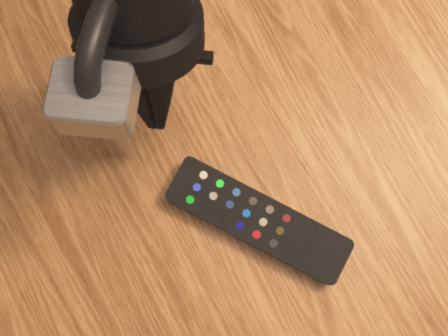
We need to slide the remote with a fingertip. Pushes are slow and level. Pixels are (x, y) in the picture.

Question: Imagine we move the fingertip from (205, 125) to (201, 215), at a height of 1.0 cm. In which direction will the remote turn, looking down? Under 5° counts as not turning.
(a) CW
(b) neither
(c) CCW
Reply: c
